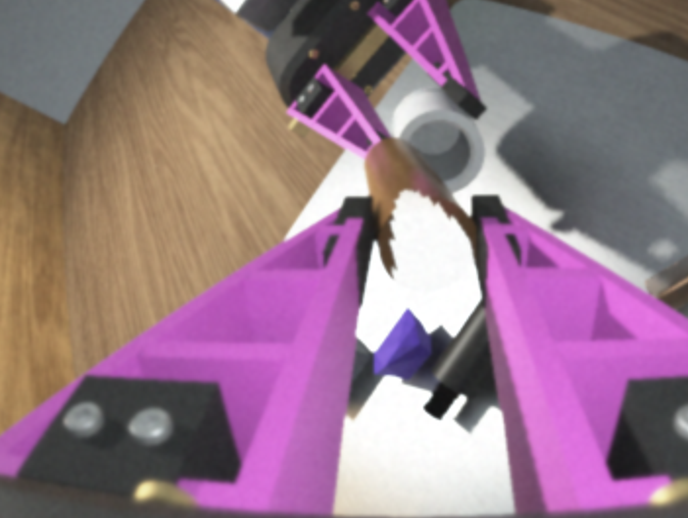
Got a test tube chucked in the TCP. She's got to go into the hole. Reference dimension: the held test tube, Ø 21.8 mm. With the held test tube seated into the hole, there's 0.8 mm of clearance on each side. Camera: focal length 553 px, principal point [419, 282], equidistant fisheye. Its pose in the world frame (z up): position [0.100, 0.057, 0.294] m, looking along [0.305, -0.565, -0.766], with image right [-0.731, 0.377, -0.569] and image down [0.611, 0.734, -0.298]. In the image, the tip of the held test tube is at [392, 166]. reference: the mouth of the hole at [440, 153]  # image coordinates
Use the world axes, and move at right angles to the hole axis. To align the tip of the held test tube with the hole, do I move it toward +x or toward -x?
-x
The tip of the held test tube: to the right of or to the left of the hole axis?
Left
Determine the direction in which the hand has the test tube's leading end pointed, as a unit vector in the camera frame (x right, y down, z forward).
[-0.13, -0.38, 0.91]
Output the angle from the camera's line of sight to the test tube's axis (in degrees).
12°
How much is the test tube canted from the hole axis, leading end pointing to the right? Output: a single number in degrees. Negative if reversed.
-6
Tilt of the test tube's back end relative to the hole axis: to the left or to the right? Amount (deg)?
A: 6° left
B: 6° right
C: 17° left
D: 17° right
B
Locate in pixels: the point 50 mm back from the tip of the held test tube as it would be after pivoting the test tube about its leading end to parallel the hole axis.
[391, 216]
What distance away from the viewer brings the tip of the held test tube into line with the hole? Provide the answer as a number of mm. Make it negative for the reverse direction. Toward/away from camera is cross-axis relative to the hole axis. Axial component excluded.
-1.6
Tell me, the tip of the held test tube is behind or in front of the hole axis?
Behind
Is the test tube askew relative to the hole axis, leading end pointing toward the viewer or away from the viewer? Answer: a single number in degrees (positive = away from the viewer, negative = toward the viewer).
5
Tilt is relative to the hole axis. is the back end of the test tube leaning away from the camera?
no
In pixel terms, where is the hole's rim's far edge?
[442, 182]
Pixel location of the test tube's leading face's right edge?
[418, 162]
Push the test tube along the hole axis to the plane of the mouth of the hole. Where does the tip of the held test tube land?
[392, 163]
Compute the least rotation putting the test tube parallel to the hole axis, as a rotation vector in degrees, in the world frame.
[-1, 4, -7]
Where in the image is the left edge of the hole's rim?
[409, 157]
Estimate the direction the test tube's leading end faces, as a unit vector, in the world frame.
[0.14, -0.85, -0.51]
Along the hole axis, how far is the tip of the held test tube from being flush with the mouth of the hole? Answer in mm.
Hard to tell from this far: roughly 0 to 20 mm. A closer look would settle it.
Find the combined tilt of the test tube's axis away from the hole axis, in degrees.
8°
